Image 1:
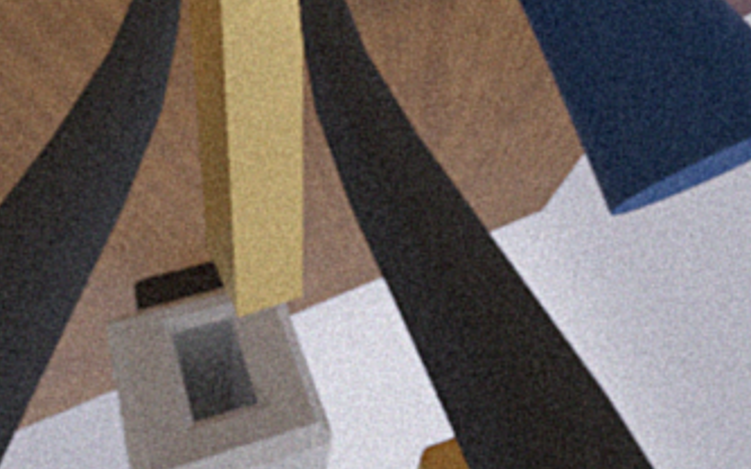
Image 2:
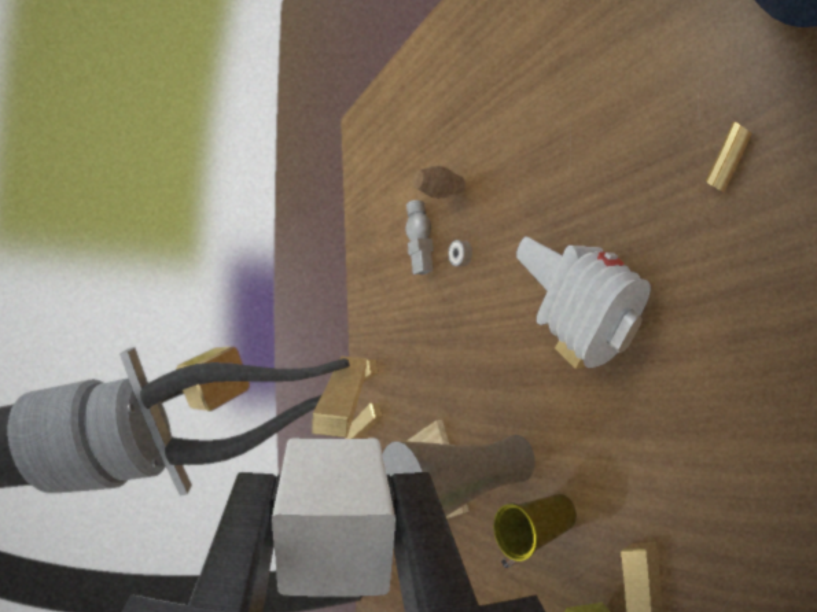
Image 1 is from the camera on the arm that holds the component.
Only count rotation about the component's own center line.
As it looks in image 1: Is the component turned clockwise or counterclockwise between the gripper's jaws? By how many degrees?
counterclockwise, 20°

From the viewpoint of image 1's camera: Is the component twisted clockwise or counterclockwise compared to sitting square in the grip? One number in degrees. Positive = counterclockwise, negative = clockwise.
+20
